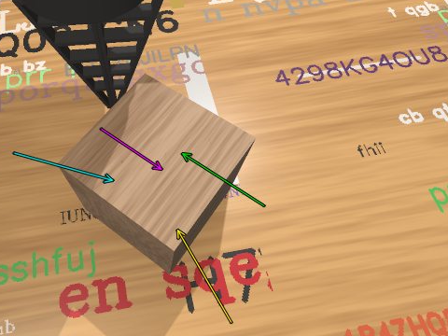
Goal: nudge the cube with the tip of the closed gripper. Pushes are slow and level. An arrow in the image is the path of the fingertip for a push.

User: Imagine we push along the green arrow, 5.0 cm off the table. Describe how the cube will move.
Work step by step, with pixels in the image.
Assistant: The push goes from (264, 205) to (182, 153).
In the image, it goes mostly left.
The center of mass is at (157, 179). Projected to the push's height, it's at (157, 164).
The push's line passes above the center of mass.
Pushing left, above the center of mass, turns it counterclockwise.
Answer: It slides, and turns counterclockwise by about 20° (seen from above).
